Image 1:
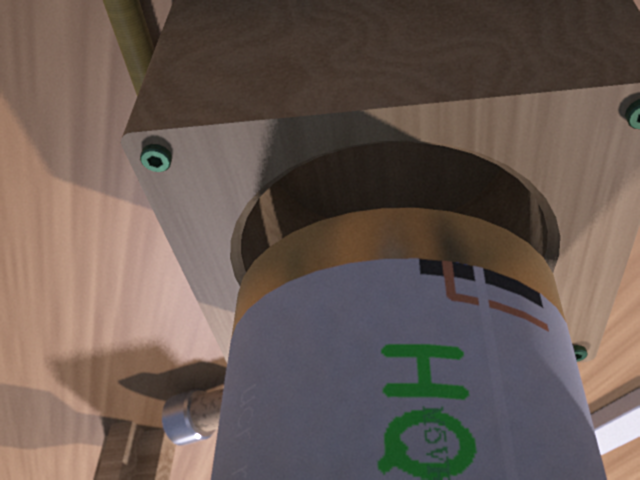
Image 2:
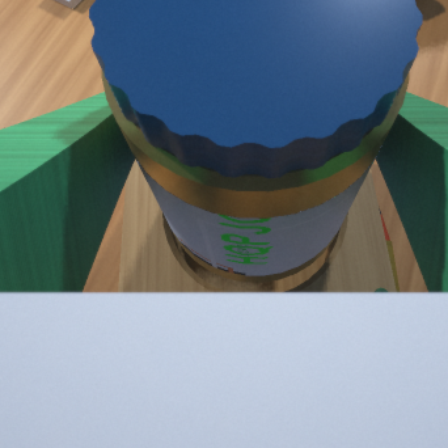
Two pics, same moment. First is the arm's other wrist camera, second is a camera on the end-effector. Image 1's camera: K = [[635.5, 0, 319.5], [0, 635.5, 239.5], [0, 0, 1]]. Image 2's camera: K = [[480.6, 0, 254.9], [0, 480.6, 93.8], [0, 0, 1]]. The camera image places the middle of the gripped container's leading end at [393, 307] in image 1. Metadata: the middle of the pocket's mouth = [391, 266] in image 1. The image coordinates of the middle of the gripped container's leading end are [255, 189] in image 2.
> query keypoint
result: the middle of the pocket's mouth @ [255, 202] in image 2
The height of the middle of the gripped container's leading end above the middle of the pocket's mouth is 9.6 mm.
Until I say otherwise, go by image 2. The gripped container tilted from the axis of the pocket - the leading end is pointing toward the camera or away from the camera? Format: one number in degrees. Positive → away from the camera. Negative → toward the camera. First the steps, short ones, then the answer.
Leading end at [255, 189]
50 mm back along its center line: [255, 121]
If it were straight, that would be at [255, 124]
The difference has a component of 2.7 px away from the camera
At about 3.38 px/mm, that's 2.7 / 3.38 = 0.8 mm
Its back end leans asin(0.8 / 50) = 1° that way, so its leading end points toward the camera
Answer: -1
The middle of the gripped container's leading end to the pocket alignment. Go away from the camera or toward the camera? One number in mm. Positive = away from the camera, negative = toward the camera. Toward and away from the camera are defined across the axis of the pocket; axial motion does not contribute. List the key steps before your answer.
Image 2: leading end at [255, 189], pocket at [255, 202]
Image 1: leading end at [393, 307], pocket at [391, 266]
Let g be the gap along the axis, d the offset away from image 2's camera, and s the offset to the right in image 2
s ≈ 0.0 mm
In image 2 it looks 4.4 mm out along the axis: 0.31 g + 0.95 d = 4.4
In image 1 it looks 8.3 mm out along the axis: 0.78 g + 0.63 d - 0.03 s = 8.3
Solving: g = 9.4 mm, d = 1.6 mm
Answer: -1.6
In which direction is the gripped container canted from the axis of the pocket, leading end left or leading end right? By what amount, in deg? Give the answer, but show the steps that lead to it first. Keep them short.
Leading end at [255, 189]
50 mm back along its center line: [255, 121]
If it were straight, that would be at [255, 124]
The difference has a component of 0.1 px right
At about 3.8 px/mm, that's 0.1 / 3.8 = 0.0 mm
Its back end leans asin(0.0 / 50) = 0° that way
Answer: 0 deg
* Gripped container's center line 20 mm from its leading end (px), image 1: [398, 398]
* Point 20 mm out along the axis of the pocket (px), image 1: [395, 348]
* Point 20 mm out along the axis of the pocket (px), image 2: [255, 183]
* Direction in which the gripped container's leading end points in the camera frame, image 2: [0.00, 0.53, 0.85]
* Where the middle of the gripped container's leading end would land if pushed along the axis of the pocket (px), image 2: [255, 198]
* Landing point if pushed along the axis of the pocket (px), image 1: [391, 270]
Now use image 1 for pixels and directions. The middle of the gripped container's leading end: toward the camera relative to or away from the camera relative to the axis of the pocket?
Away
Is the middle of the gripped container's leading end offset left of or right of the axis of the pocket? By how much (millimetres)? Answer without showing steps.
0.1 mm left
